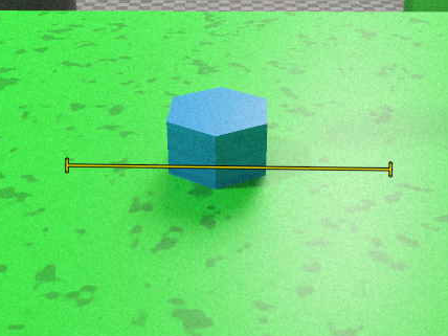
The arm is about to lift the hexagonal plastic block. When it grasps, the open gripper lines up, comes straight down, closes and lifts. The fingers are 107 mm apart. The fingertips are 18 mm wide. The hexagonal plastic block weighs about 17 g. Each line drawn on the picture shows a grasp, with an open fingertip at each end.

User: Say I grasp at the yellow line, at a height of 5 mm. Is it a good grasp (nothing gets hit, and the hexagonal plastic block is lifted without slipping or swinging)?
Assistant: Yes
